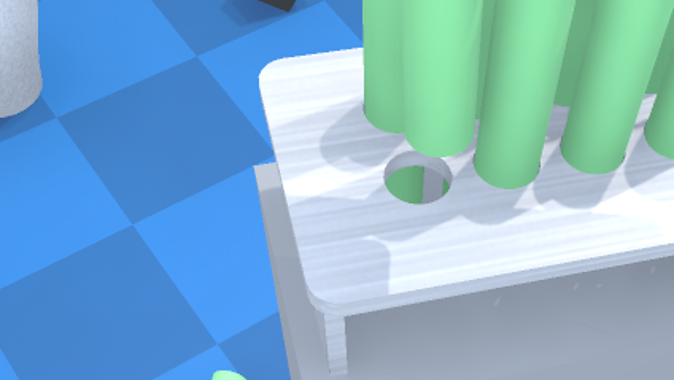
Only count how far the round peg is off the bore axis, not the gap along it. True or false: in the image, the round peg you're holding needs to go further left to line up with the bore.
True
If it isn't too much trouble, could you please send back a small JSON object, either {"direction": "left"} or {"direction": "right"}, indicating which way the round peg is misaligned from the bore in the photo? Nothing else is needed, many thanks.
{"direction": "right"}
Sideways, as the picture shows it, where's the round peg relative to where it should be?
Too far right
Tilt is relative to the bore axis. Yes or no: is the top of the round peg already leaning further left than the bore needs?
yes
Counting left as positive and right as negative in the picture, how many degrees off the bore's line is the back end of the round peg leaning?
2.4°
